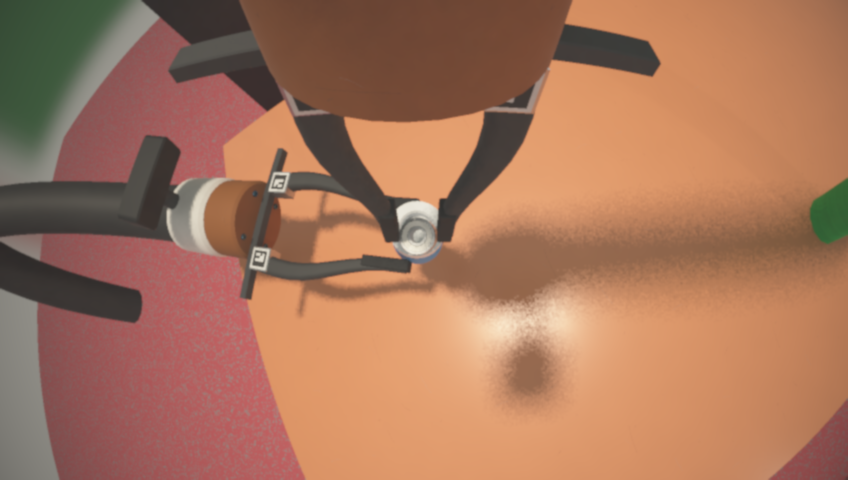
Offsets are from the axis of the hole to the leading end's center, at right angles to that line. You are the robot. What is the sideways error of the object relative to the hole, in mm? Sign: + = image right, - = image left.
+2 mm
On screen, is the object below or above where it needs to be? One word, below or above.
below
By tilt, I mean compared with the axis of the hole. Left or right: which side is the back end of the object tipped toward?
Left
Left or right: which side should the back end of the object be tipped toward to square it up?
Right
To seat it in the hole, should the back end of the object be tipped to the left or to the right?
right
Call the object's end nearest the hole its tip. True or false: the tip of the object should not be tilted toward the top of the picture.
True
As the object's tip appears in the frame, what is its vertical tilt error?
Tip tilted up
